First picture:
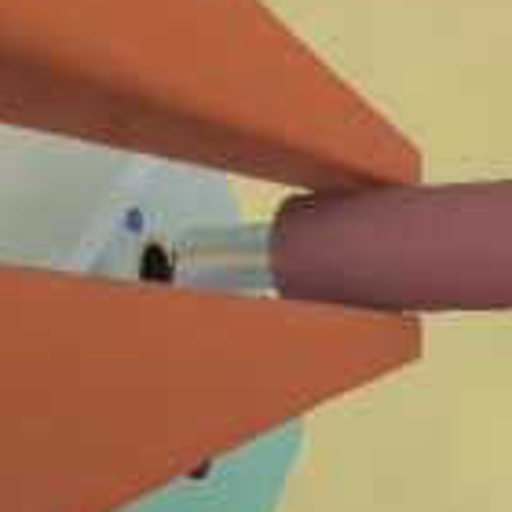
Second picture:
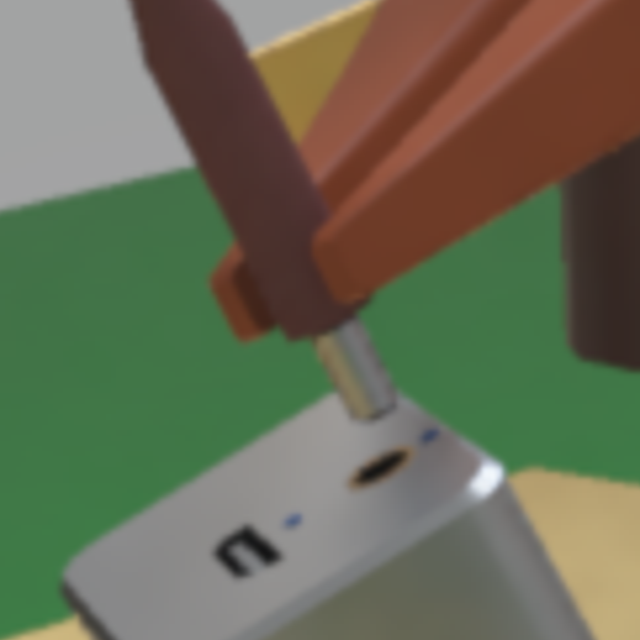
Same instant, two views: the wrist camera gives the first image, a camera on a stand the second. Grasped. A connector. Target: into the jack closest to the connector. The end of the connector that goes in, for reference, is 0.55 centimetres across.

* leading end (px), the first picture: (185, 260)
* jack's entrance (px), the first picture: (155, 277)
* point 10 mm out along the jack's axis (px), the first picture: (262, 270)
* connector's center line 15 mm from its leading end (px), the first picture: (343, 252)
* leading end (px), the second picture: (378, 415)
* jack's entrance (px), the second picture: (381, 467)
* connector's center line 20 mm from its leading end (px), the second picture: (289, 239)
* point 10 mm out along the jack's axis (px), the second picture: (334, 385)
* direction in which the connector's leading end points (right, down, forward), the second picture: [0.45, 0.85, 0.28]
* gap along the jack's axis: 4.3 mm
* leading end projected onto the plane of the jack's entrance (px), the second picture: (398, 450)
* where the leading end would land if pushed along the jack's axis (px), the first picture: (138, 263)

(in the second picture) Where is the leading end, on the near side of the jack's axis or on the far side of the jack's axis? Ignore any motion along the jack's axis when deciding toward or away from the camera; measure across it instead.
far side

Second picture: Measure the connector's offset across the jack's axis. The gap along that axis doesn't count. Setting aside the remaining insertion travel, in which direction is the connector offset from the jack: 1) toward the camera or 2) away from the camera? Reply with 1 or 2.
2

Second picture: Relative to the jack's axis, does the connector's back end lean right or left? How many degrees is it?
2° right

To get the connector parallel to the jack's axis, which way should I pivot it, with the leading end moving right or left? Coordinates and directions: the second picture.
right

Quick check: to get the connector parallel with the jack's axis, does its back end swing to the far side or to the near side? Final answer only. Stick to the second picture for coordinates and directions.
near side

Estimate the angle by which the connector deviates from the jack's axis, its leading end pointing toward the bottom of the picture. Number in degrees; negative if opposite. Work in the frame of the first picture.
-1

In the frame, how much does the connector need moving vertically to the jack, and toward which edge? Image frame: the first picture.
1.3 mm, toward the bottom edge

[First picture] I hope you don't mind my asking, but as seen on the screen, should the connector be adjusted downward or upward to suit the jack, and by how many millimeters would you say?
Downward, 1.3 mm
